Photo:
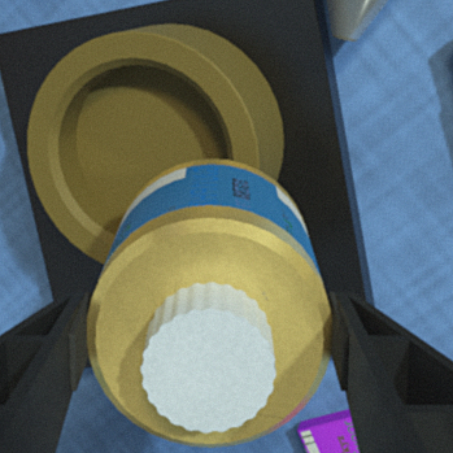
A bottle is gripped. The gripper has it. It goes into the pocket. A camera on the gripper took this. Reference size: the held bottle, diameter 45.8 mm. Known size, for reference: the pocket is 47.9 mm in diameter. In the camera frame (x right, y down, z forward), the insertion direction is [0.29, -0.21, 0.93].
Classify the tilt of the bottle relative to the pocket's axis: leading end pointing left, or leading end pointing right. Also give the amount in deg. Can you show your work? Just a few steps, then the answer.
Leading end at [212, 249]
50 mm back along its center line: [209, 338]
If it were straight, that would be at [132, 334]
The difference has a component of 74.3 px right
At about 5.1 px/mm, that's 74.3 / 5.1 = 14.6 mm
Its back end leans asin(14.6 / 50) = 17° that way, so its leading end points left
Final answer: 17° left
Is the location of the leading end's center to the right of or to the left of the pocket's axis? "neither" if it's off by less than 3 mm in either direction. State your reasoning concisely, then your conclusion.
Leading end at [212, 249], pocket at [137, 157]
Gap along the axis ≈ 12.8 mm
Pushed straight in, it lands at [228, 233]
Its miss has a component of 89.8 px right
Scale that way ≈ 3.67 px/mm
Offset = 89.8 / 3.67 = 24.5 mm
Final answer: Right
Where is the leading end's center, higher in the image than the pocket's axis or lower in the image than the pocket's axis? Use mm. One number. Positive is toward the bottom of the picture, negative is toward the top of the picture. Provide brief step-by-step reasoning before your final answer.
Leading end at [212, 249], pocket at [137, 157]
Gap along the axis ≈ 12.8 mm
Pushed straight in, it lands at [228, 233]
Its miss has a component of 68.2 px toward the bottom of the picture
Scale that way ≈ 3.74 px/mm
Offset = 68.2 / 3.74 = 18.2 mm
Final answer: 18.2
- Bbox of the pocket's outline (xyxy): [55, 65, 225, 245]
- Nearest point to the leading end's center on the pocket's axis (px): [117, 168]
